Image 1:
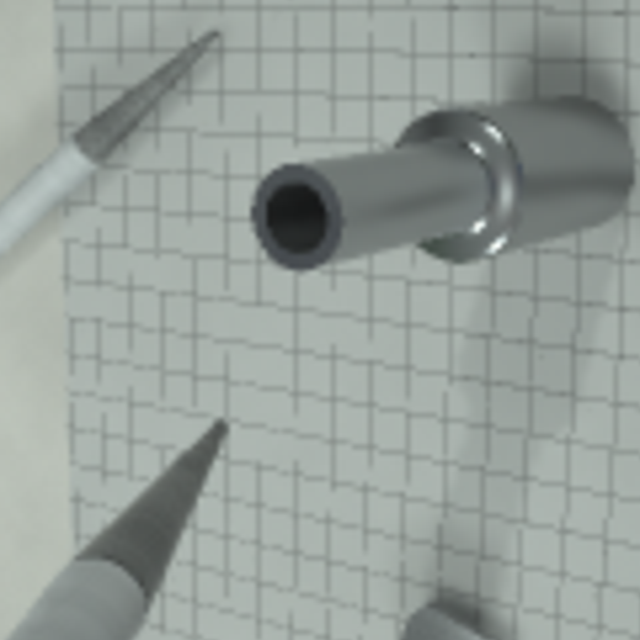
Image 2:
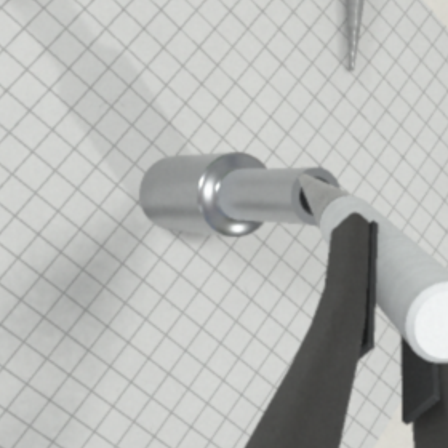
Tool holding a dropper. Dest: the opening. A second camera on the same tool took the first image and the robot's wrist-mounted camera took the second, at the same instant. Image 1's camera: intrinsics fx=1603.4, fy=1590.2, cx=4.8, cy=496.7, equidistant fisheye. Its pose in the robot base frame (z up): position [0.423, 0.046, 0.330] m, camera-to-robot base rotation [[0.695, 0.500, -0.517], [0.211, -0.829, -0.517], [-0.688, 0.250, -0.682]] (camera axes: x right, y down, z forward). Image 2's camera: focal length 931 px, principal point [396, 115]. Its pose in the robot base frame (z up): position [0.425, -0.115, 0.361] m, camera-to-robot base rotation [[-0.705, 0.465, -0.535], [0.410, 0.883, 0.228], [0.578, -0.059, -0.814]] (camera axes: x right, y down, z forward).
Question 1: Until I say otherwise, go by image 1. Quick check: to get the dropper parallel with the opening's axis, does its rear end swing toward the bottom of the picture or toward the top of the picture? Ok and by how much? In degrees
14° up

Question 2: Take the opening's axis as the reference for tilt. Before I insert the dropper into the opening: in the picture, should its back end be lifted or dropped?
Lifted

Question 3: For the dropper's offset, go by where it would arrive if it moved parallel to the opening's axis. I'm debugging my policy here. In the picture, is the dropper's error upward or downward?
Downward

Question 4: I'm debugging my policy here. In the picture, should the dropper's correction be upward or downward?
Upward

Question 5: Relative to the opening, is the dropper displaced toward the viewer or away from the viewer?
Toward the viewer

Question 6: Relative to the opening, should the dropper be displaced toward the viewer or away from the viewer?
Away from the viewer

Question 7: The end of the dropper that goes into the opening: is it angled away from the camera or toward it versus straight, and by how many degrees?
Away from the camera, 17°

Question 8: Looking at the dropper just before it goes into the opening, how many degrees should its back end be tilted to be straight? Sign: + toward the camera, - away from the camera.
-17°
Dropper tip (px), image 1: [220, 428]
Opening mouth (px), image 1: [296, 217]
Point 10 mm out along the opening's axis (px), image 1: [261, 225]
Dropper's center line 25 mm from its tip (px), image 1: [168, 502]
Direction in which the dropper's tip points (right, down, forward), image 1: [0.38, -0.42, 0.82]
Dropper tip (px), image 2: [302, 177]
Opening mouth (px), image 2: [316, 196]
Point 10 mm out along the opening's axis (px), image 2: [333, 196]
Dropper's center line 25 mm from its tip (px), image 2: [321, 197]
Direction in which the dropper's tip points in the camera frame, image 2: [-0.27, -0.11, 0.96]
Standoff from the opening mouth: 40 mm
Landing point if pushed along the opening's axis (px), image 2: [234, 178]
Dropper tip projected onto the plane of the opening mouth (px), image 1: [365, 374]

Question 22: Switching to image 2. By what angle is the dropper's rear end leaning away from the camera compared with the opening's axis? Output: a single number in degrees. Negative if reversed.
-19

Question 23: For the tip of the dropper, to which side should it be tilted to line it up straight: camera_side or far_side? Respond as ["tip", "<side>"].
["tip", "camera_side"]
